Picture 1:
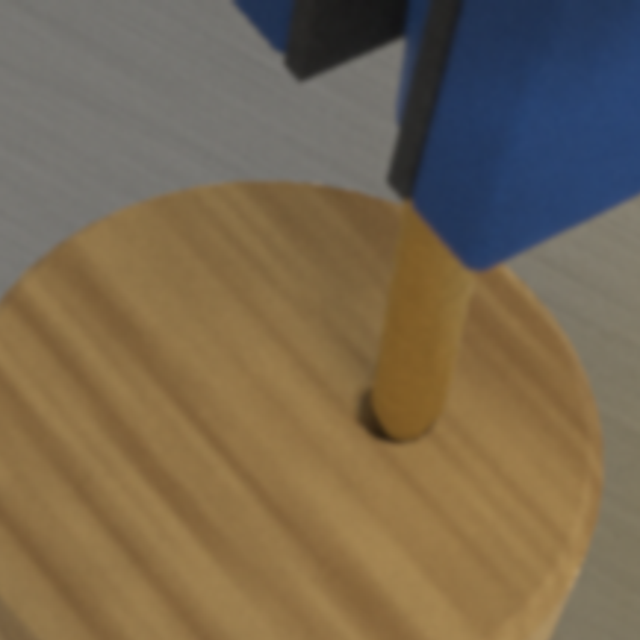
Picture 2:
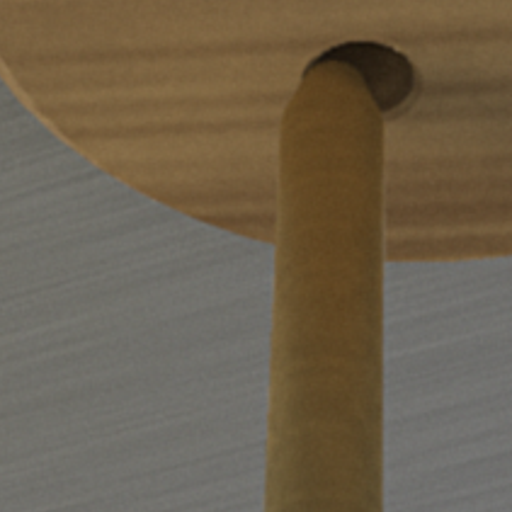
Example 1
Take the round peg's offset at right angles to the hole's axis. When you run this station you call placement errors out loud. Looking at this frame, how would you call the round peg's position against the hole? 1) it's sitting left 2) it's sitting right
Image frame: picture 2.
1
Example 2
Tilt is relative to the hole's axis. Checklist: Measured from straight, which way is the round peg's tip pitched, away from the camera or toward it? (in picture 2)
The tip is pitched 2° away from the camera.
